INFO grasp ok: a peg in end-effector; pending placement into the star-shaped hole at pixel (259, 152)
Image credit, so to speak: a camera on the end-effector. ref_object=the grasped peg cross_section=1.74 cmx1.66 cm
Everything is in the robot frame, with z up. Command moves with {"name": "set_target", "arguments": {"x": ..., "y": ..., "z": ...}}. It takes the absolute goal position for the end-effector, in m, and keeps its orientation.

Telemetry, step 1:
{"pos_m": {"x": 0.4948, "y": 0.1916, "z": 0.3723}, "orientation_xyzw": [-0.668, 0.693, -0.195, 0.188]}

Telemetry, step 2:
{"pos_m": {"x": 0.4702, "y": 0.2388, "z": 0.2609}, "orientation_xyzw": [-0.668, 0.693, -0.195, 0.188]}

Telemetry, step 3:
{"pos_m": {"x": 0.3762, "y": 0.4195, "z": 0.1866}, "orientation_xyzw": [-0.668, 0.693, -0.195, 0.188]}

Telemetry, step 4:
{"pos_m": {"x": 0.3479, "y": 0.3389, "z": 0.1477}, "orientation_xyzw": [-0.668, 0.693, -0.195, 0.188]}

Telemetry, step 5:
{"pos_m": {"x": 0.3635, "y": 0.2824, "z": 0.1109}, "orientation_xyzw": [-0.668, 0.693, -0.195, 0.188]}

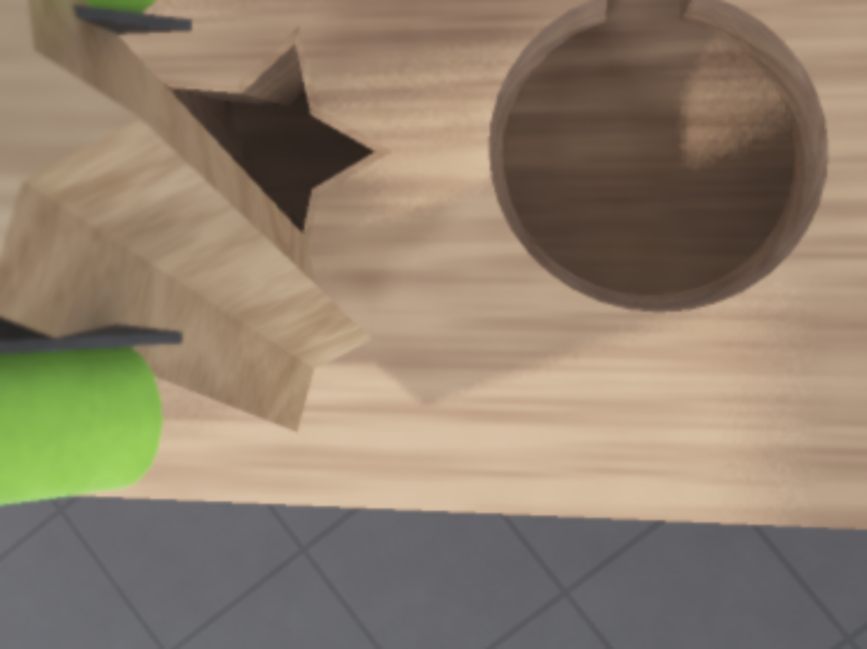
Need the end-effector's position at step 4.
{"x": 0.3479, "y": 0.3389, "z": 0.1477}
